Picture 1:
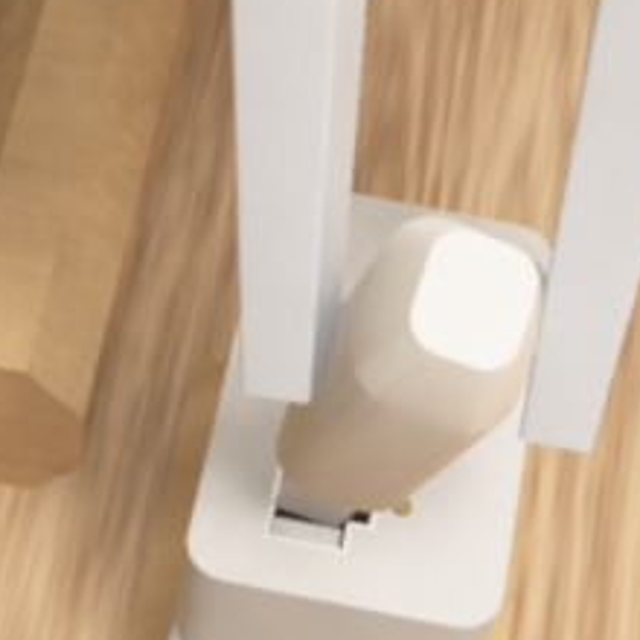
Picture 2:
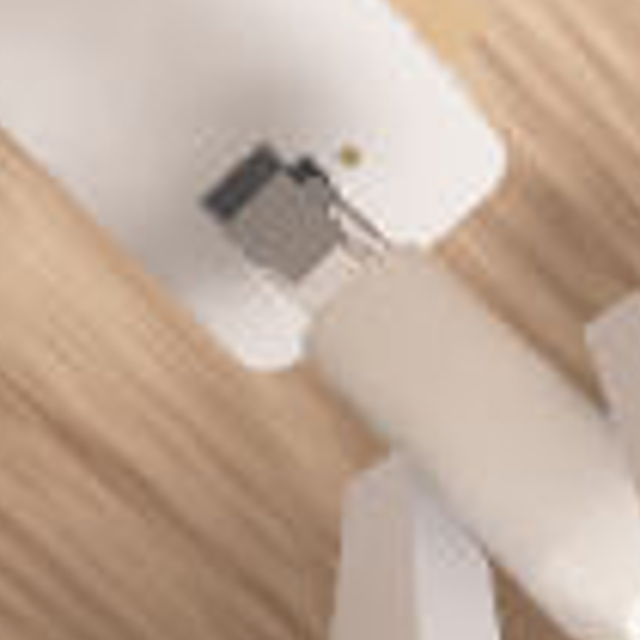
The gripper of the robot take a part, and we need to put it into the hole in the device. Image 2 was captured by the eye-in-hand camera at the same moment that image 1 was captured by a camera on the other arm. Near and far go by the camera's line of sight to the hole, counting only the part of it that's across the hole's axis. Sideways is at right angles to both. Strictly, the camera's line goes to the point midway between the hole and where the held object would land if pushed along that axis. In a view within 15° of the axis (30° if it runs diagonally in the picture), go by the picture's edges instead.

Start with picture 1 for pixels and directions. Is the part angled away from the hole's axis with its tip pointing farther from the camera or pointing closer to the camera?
farther
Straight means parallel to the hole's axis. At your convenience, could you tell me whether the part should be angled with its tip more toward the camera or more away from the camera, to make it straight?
Toward
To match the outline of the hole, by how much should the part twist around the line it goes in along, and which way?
Anticlockwise, 5°.
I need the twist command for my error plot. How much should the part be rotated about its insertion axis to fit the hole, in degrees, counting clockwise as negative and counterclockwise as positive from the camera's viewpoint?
5°
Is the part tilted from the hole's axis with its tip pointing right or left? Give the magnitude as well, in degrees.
left, 9 degrees
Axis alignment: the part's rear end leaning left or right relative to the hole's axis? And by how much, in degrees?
right, 9 degrees
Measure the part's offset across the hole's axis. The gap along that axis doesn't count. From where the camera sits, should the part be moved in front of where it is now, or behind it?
in front
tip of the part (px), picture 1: [322, 461]
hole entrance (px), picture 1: [315, 491]
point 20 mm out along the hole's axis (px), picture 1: [343, 364]
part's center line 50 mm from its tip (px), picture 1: [464, 310]
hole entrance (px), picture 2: [276, 219]
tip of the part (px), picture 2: [280, 231]
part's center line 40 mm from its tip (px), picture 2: [566, 502]
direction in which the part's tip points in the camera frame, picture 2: [-0.56, -0.43, 0.71]
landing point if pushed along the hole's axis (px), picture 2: [271, 213]
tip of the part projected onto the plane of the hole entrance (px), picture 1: [317, 484]
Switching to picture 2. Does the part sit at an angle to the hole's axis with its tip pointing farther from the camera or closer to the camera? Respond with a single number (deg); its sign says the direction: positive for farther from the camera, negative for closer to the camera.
-19
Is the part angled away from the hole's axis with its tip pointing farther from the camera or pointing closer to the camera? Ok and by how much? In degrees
closer, 19 degrees
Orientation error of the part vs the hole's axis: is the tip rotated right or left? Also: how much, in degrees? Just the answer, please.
left, 13 degrees
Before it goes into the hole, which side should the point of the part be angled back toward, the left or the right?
It should be angled back toward the right.
